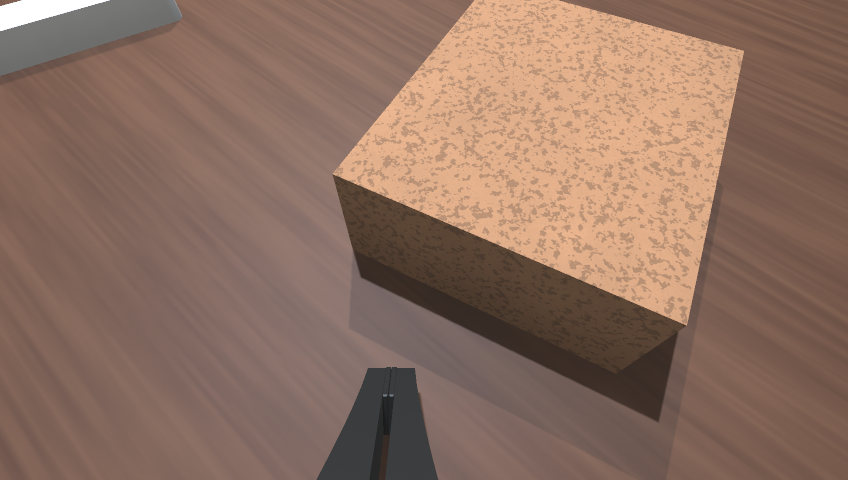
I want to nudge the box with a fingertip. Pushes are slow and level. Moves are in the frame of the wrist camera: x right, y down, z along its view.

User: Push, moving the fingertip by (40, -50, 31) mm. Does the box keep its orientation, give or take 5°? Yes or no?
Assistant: Yes

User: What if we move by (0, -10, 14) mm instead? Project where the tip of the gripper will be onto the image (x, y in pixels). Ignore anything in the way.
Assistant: (394, 344)

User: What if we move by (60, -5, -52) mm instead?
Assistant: (648, 441)

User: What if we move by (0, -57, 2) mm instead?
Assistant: (392, 218)

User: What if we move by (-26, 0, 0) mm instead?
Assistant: (314, 385)
